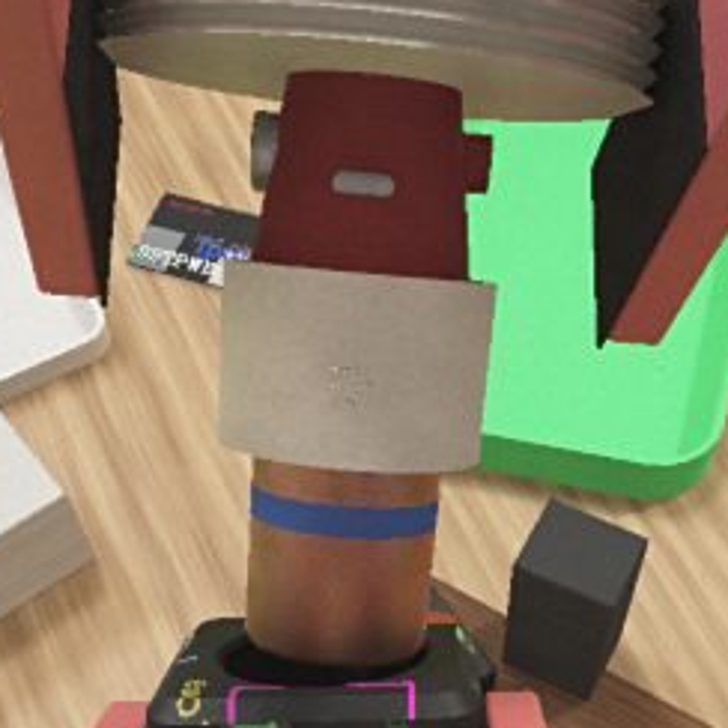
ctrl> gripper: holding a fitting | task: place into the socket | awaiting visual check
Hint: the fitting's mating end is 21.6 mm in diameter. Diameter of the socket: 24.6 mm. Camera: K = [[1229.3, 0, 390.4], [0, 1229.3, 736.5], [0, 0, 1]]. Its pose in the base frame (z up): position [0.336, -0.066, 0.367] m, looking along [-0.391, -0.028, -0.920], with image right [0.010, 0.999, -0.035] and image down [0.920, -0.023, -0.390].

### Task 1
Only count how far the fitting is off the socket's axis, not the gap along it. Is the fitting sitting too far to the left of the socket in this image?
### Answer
No
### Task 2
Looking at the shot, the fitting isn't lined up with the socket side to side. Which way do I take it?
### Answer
Left
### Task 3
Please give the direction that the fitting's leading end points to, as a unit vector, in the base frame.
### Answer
[0.71, -0.12, -0.70]
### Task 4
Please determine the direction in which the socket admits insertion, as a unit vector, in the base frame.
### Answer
[0.70, 0.00, -0.71]
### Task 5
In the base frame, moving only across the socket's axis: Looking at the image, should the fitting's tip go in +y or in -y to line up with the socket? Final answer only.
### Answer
-y
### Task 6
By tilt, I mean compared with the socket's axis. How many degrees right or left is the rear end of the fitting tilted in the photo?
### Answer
7° right.
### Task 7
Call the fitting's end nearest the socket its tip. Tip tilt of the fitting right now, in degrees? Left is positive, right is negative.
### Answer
+7°
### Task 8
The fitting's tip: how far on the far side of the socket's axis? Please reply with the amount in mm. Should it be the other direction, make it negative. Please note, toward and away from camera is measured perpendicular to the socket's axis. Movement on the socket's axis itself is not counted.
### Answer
0.2
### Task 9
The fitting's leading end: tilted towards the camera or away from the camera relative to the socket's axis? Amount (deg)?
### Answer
0 deg
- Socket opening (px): (323, 650)
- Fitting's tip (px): (334, 639)
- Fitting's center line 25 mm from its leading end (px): (350, 427)
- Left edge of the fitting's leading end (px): (249, 633)
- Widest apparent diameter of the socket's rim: 204 px
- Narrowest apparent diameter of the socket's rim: 64 px
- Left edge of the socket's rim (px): (221, 655)
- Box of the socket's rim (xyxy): [221, 621, 424, 685]
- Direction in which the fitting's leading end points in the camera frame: [-0.09, 0.93, 0.37]
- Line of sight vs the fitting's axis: 73 deg
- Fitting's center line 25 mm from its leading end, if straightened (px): (323, 427)
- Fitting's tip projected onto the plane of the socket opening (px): (335, 649)
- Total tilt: 7 deg
